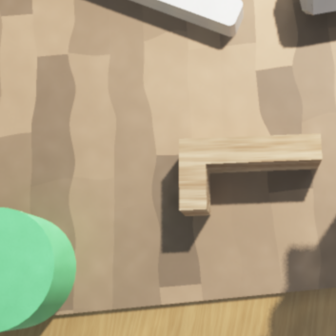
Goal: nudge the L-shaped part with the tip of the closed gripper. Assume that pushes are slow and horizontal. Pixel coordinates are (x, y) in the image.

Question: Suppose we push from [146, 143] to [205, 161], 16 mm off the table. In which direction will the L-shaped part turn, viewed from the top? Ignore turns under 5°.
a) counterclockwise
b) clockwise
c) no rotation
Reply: c
